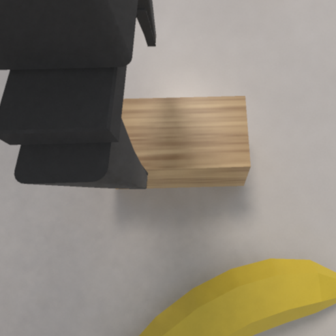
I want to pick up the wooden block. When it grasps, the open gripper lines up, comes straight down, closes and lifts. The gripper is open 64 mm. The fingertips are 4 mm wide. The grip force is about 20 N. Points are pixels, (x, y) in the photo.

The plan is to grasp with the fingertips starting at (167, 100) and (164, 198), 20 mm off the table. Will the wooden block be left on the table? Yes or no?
No
